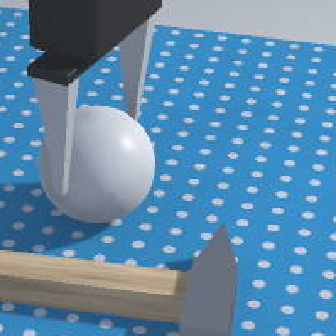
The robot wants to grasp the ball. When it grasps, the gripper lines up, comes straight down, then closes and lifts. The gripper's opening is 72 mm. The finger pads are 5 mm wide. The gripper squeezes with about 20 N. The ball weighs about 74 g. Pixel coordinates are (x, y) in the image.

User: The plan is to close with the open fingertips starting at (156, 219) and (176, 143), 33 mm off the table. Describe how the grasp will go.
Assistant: The fingers miss it, and close on air.
